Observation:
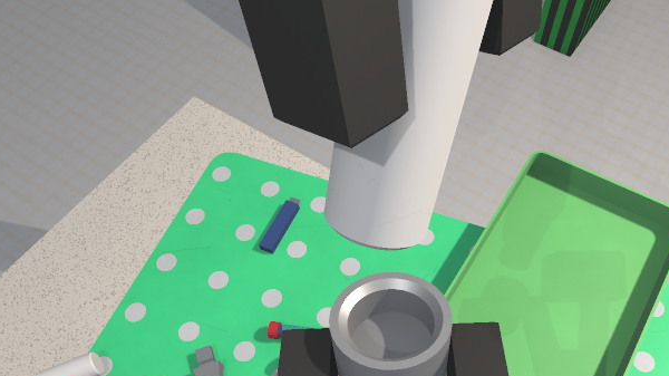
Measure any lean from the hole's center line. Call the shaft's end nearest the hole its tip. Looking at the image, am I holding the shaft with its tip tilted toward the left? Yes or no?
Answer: Yes
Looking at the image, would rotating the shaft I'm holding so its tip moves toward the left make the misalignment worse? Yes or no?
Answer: Yes
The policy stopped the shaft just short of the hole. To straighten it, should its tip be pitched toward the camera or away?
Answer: Its tip should be pitched away from the camera.
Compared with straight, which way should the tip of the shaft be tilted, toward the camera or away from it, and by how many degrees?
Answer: Away from the camera, 15°
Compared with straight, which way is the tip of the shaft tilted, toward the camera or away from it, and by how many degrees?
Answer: Toward the camera, 15°
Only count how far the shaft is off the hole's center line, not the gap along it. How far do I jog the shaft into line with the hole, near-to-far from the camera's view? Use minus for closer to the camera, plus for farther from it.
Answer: -2.2 mm
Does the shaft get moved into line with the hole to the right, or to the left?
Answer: right
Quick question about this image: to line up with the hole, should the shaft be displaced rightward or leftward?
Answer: It should be displaced rightward.
